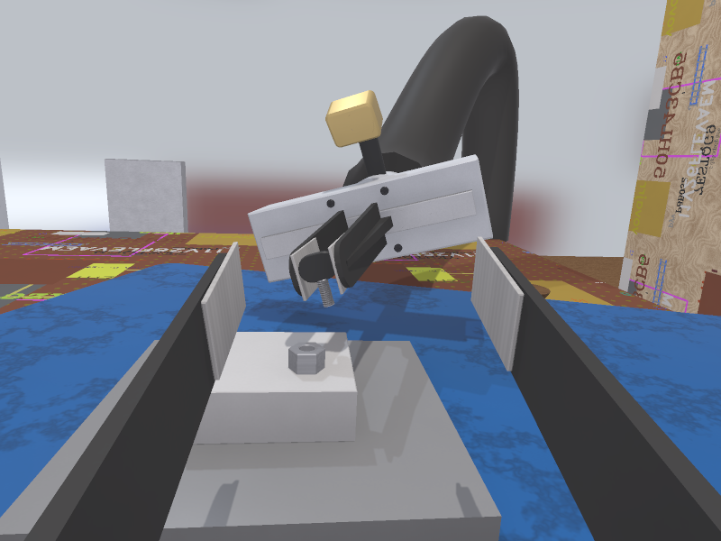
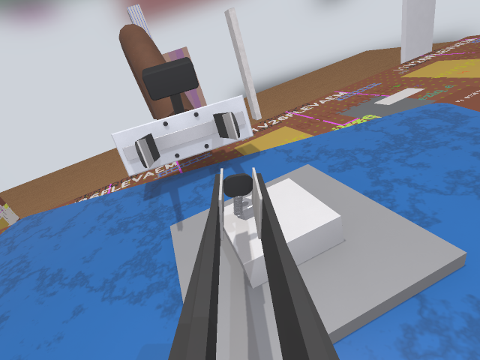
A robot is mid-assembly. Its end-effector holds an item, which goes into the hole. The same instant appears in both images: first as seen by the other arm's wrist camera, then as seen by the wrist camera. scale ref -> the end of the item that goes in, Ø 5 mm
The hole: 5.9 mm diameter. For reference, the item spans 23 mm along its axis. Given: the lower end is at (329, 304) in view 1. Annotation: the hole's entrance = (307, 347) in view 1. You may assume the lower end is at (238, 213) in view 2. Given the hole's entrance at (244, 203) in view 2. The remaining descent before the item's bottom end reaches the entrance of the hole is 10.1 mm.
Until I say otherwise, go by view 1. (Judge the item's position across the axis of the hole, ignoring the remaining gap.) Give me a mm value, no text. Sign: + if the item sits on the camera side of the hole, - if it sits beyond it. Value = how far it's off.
-22.0

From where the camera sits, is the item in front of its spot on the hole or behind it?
behind

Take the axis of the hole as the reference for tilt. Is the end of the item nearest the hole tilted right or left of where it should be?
right

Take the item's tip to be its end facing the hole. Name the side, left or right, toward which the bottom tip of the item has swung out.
right
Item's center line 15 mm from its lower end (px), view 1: (319, 271)
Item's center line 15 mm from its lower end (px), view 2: (238, 188)
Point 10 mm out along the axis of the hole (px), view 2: (239, 190)
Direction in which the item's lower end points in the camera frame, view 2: [0.01, 0.90, 0.43]
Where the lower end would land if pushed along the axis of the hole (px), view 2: (243, 227)
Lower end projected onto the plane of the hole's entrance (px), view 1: (328, 327)

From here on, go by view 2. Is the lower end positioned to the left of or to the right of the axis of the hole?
Left

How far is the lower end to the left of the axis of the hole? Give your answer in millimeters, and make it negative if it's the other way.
5.1
